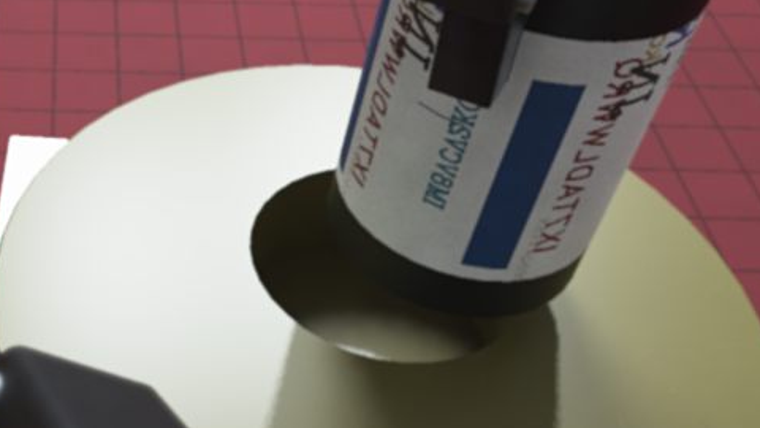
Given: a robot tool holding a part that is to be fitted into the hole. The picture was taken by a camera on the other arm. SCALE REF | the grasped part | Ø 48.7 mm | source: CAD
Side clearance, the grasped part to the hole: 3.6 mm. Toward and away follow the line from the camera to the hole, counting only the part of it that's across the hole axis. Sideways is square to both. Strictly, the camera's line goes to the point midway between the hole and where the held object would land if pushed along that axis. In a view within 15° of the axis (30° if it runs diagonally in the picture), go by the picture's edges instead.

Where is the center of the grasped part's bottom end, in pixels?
(448, 231)
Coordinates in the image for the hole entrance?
(385, 256)
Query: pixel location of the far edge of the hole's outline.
(413, 174)
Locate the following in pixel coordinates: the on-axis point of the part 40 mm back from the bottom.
(508, 70)
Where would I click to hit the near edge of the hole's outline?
(352, 351)
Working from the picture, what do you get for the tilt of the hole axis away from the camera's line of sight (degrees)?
46.8°
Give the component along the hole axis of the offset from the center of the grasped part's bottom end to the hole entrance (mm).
9.9 mm
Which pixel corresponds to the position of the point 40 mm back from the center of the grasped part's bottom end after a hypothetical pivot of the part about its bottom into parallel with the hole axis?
(504, 69)
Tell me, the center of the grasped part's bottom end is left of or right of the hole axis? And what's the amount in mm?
Right, 10.0 mm
